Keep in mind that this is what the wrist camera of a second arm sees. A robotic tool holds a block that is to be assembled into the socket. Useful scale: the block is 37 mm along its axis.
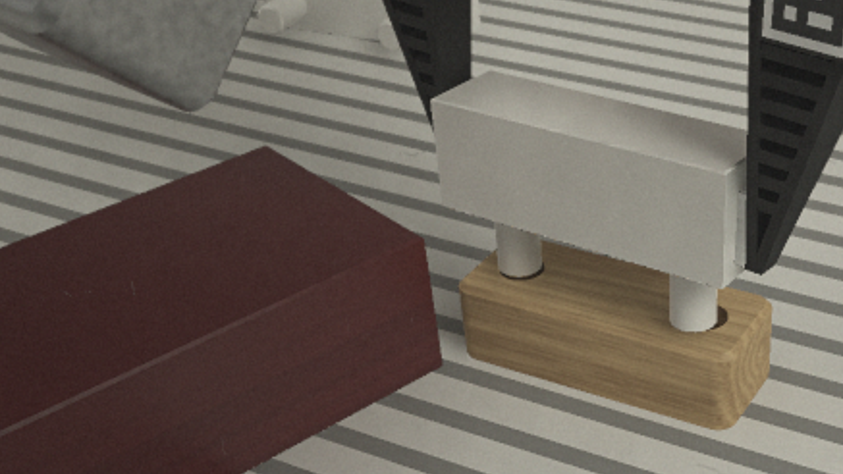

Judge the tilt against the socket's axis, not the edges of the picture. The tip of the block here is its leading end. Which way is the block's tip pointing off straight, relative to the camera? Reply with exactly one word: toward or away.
toward
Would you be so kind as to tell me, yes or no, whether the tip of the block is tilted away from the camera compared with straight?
No
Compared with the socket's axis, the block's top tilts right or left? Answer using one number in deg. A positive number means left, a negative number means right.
-1
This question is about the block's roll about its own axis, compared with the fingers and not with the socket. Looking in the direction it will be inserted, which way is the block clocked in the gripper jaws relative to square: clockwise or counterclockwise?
Counterclockwise
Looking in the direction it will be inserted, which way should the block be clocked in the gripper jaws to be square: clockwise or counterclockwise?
Clockwise
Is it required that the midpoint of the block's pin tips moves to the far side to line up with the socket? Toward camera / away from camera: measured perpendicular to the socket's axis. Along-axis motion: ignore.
yes
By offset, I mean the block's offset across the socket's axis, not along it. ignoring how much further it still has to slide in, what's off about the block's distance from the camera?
it's too close
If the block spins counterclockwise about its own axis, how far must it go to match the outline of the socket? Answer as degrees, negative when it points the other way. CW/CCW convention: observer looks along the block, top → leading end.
6
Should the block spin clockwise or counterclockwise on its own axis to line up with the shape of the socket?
counterclockwise
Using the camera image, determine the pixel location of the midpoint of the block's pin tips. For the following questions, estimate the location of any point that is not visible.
(603, 294)
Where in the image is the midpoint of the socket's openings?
(610, 291)
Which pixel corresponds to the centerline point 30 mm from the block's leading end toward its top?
(598, 151)
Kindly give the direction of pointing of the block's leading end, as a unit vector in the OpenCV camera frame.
[0.01, 0.82, 0.58]
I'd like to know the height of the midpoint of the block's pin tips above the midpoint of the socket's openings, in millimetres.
0.9 mm
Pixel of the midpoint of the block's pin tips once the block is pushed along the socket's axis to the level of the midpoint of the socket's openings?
(603, 298)
